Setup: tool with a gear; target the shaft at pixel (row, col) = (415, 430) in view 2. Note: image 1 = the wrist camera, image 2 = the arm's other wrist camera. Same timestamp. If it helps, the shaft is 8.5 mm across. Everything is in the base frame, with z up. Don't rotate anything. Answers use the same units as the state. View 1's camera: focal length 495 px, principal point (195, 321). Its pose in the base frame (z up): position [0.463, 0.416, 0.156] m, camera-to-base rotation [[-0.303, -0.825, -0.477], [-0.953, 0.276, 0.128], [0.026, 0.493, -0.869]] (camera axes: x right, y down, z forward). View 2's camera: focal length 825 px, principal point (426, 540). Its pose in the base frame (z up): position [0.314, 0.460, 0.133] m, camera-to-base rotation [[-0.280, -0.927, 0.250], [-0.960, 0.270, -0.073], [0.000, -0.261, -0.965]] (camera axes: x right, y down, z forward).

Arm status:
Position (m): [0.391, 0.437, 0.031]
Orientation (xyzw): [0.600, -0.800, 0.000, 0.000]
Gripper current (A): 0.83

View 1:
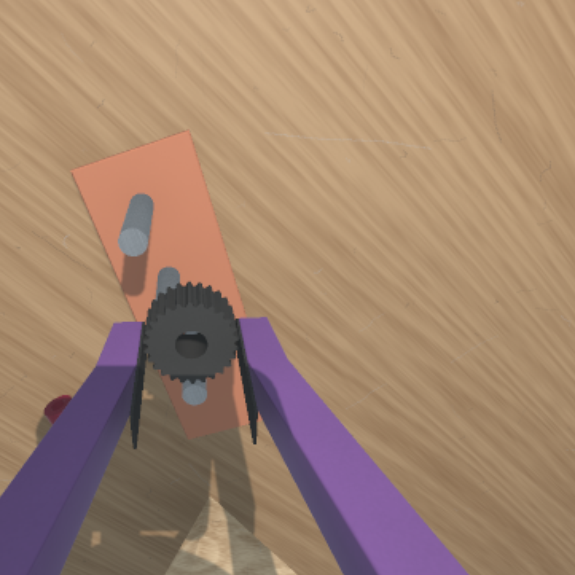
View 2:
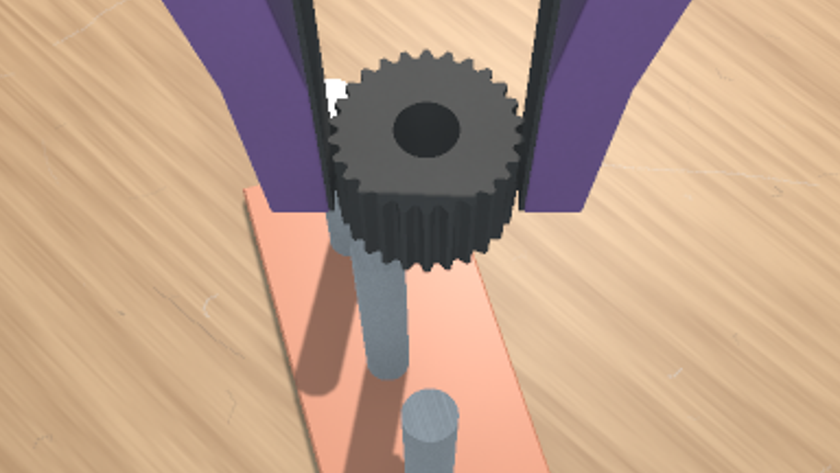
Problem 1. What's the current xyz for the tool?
[0.391, 0.437, 0.031]
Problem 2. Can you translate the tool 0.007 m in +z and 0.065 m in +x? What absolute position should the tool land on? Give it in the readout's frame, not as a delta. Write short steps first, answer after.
Now at [0.391, 0.437, 0.031]
Move by [0.065, 0.000, 0.007]
x: 0.391 + 0.065 = 0.456
y: 0.437 + 0.000 = 0.437
z: 0.031 + 0.007 = 0.038
Final answer: [0.456, 0.437, 0.038]
